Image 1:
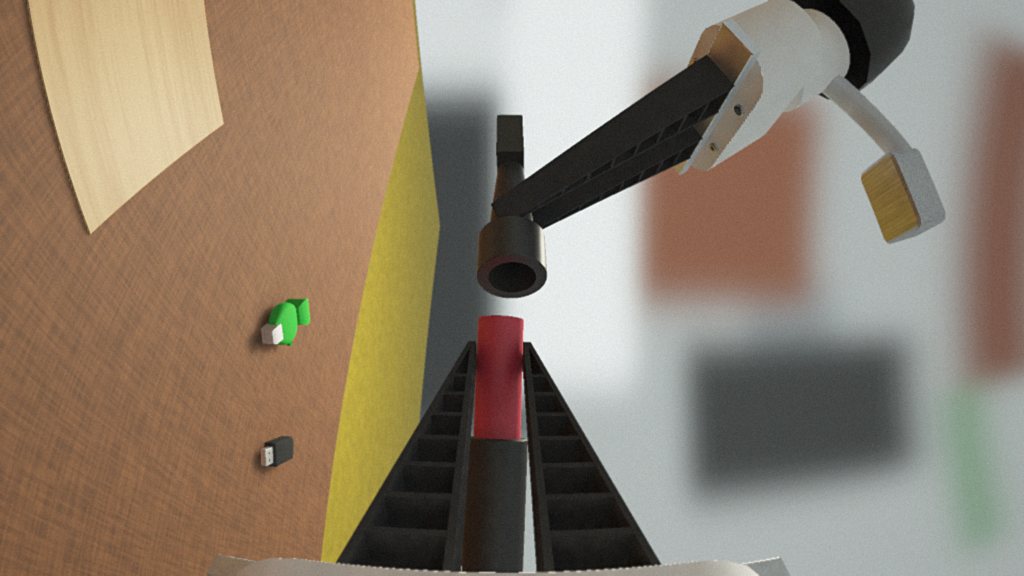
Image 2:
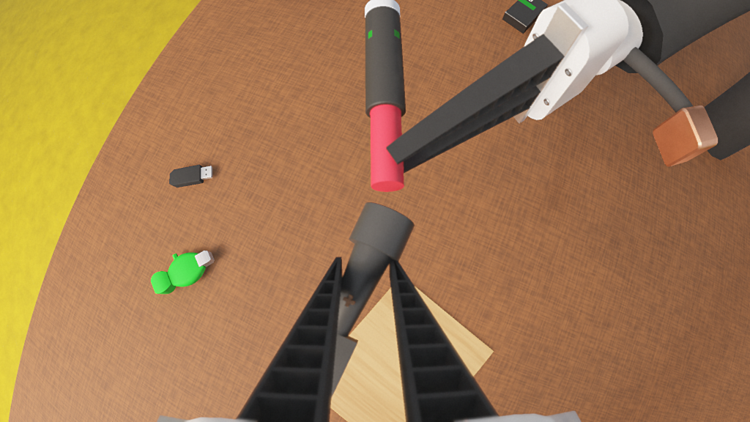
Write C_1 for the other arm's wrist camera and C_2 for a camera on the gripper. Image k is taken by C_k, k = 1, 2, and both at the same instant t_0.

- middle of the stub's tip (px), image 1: (501, 319)
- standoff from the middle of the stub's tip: 14.8 mm
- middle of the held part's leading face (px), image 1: (512, 277)
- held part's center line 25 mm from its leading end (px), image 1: (511, 227)
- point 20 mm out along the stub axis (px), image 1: (503, 263)
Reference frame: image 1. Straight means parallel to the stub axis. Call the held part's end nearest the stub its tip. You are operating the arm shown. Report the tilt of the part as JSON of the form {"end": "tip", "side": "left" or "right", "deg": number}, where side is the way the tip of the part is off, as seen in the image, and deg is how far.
{"end": "tip", "side": "right", "deg": 2}
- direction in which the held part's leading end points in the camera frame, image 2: [0.41, -0.89, 0.20]
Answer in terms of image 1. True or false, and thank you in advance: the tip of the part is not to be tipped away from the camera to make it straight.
False
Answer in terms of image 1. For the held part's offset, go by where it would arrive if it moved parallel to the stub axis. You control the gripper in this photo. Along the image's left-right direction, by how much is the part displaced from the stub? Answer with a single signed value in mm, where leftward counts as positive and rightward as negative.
-3.4 mm
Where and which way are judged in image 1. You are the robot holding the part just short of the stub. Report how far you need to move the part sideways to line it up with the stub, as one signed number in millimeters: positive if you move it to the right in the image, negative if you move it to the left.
-3.4 mm
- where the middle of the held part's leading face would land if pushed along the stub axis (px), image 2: (389, 184)
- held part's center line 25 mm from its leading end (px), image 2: (367, 263)
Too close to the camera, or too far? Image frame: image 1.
Too close.
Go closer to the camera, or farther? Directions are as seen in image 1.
Farther.
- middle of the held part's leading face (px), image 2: (390, 214)
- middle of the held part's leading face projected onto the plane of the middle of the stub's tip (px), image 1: (510, 319)
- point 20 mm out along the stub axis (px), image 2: (388, 227)
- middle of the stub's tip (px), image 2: (387, 186)
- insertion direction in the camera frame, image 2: [-0.01, -0.96, 0.27]
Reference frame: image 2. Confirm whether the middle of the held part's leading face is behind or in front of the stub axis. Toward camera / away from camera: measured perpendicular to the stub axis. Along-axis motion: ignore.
in front
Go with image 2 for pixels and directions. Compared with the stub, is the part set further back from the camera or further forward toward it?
Further forward
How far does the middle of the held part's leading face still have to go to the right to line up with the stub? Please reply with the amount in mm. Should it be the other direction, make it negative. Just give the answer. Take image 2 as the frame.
-0.8
